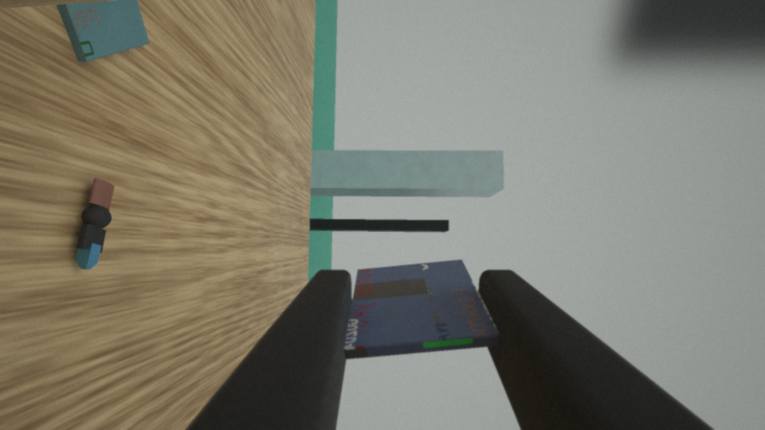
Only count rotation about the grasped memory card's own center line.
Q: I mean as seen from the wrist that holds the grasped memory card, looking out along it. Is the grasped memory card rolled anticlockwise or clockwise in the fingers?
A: Anticlockwise
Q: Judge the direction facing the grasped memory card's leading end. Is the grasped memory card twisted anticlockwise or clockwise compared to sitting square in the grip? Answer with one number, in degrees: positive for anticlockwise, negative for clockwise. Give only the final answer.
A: -6
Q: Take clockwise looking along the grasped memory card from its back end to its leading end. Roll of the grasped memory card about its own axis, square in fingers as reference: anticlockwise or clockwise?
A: Anticlockwise
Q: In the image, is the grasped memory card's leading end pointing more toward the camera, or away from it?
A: Away
